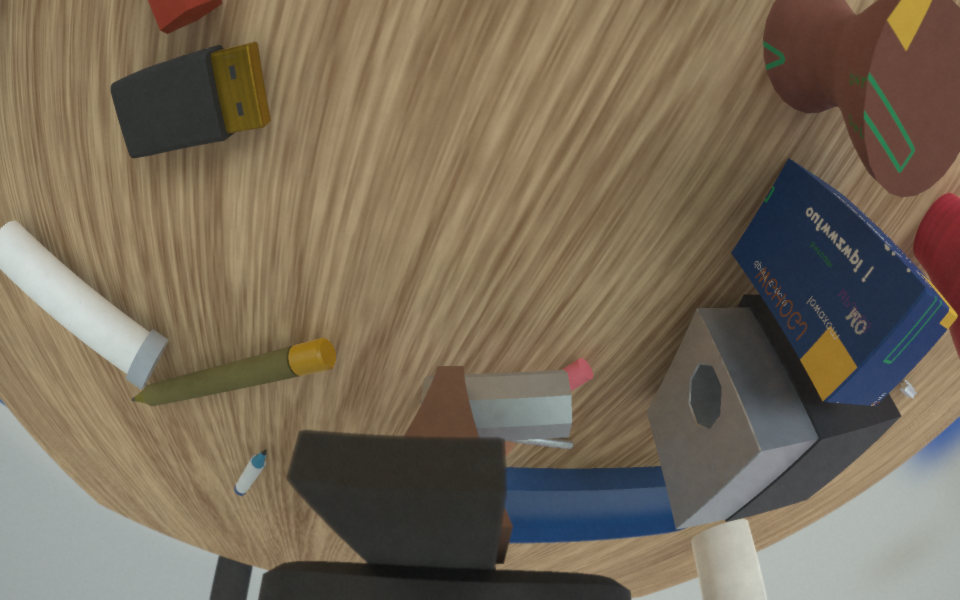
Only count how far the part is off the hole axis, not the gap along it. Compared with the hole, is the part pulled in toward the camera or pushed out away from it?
Pulled in

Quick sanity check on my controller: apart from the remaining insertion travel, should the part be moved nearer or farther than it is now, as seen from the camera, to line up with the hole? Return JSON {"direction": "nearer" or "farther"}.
{"direction": "farther"}

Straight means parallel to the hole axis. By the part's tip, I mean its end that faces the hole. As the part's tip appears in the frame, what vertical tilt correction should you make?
Tip tilted down

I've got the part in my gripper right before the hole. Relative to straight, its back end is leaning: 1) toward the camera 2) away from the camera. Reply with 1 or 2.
2

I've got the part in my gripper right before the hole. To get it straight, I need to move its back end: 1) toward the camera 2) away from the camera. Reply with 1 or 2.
1

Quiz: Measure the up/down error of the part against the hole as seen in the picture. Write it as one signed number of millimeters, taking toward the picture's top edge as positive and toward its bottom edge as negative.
+1 mm

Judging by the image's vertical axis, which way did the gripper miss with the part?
Up
